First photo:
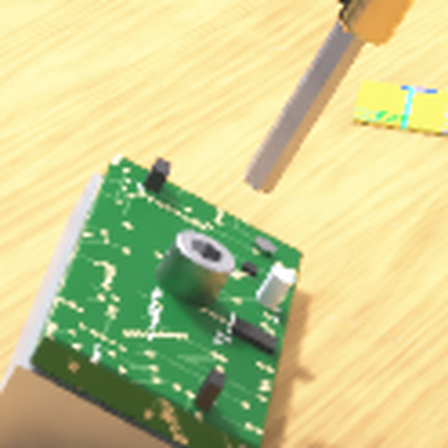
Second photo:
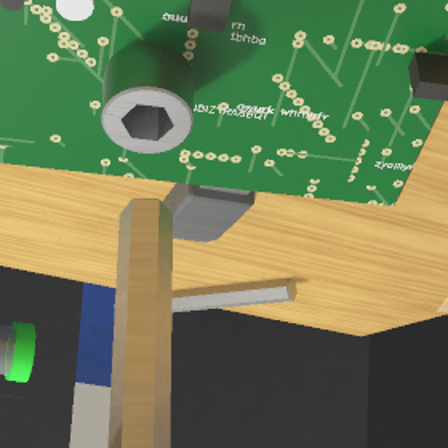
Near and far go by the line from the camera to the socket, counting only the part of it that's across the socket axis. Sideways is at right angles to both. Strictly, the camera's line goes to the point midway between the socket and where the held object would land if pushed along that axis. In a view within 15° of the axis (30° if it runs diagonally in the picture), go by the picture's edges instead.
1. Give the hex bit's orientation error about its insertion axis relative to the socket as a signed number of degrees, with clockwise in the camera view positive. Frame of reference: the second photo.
-9.3°

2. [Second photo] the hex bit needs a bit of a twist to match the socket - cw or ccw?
cw

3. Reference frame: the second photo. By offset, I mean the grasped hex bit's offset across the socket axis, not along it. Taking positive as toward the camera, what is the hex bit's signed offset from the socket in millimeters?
+1.5 mm
